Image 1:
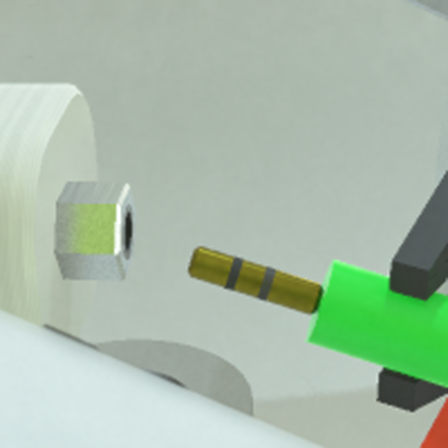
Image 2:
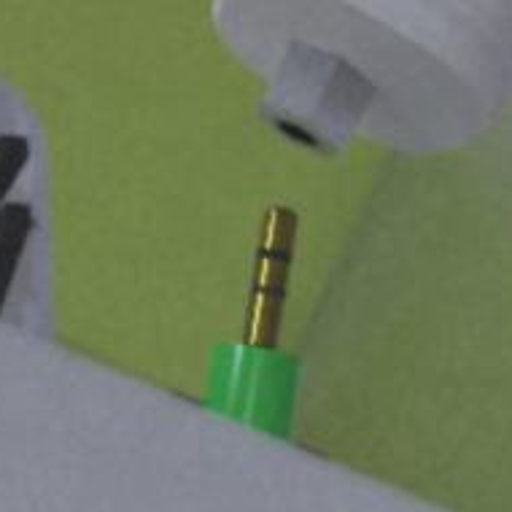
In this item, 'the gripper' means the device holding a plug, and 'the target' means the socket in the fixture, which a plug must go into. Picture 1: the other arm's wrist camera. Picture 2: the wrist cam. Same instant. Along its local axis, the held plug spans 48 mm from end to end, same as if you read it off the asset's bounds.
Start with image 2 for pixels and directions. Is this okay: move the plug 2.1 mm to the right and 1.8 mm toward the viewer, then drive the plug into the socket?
Not yet. That move goes the wrong way. Swing the plug's back end 18.3 degrees to the left, pivoting on its tip. Shift the plug 2.1 mm to the left and 1.8 mm toward the viewer. Then slide it straight in.
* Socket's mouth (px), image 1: [127, 232]
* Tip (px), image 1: [190, 259]
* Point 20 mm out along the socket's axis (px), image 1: [319, 237]
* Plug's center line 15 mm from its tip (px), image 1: [329, 303]
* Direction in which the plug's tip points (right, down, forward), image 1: [-0.95, -0.31, 0.10]
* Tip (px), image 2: [282, 209]
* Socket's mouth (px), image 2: [297, 133]
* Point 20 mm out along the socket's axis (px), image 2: [201, 316]
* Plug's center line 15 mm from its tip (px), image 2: [256, 360]
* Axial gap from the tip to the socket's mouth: 6.8 mm
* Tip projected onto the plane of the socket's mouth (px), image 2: [314, 148]
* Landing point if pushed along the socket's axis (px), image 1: [126, 257]
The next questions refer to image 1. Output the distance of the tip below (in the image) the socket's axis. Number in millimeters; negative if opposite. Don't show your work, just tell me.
2.7
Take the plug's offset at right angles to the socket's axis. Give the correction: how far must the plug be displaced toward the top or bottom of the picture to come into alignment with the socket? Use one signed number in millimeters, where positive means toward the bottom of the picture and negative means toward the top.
-2.7 mm
